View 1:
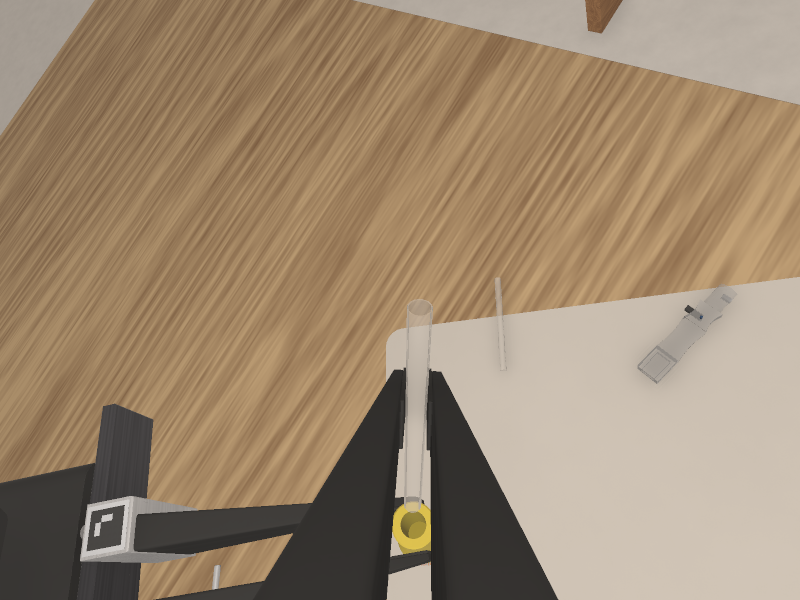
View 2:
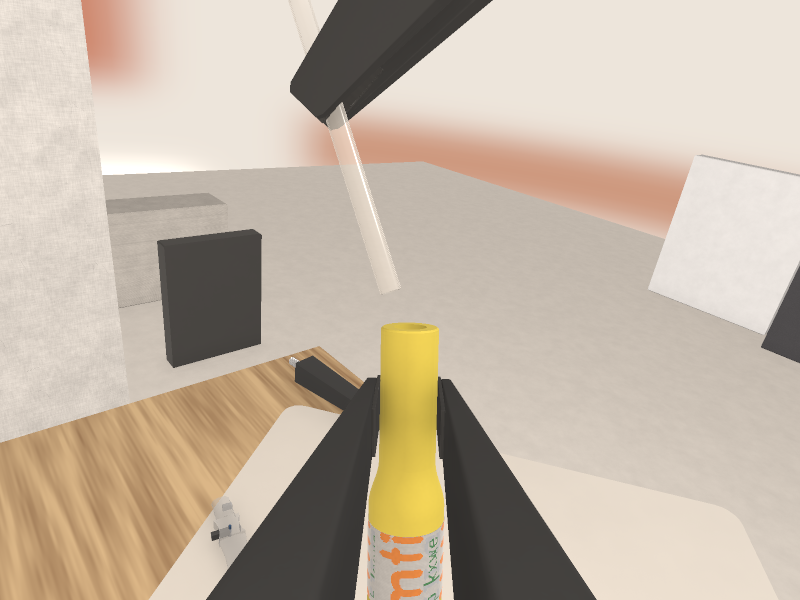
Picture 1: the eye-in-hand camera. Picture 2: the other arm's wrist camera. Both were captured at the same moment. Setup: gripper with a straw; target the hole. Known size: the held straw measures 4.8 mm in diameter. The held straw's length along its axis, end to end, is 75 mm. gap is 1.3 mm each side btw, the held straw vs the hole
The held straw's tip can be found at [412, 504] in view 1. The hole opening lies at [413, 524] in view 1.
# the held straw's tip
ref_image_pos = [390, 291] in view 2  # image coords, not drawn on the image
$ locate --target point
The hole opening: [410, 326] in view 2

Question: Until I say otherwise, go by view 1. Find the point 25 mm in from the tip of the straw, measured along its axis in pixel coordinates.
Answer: [414, 456]
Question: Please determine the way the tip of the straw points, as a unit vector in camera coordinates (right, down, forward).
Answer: [0.00, 0.75, 0.66]
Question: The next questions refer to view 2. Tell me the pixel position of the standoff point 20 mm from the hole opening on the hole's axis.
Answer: [412, 236]
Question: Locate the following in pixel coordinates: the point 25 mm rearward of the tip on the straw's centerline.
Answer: [357, 185]
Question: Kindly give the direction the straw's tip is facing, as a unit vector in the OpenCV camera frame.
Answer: [0.30, 0.95, -0.04]
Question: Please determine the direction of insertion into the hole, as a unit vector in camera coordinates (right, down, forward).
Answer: [-0.02, 0.99, 0.11]
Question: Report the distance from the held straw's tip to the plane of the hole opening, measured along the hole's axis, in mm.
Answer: 8
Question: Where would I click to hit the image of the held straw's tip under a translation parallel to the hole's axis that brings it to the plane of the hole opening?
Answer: [390, 325]
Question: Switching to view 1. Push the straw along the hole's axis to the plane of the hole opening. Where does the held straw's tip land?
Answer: [414, 508]
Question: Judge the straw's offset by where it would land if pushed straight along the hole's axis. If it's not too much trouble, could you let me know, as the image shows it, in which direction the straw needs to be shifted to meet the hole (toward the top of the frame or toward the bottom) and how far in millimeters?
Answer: Toward the bottom of the frame, 5 mm
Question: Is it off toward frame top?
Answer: Yes
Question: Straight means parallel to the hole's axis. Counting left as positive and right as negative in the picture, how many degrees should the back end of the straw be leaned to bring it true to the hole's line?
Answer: 5°
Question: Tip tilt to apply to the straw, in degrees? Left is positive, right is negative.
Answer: -5°
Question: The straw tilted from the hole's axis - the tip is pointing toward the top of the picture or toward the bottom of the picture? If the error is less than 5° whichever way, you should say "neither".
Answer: Down
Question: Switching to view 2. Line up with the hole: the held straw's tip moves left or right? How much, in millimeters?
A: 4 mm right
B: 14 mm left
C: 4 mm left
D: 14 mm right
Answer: A
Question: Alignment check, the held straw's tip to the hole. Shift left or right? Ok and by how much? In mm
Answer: 4 mm right
